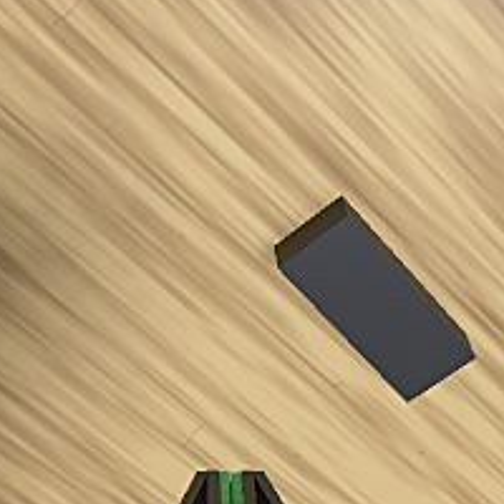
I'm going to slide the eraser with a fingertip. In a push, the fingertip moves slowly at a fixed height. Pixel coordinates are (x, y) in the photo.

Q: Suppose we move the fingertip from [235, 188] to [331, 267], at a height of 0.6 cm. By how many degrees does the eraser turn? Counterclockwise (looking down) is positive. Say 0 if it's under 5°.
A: 0
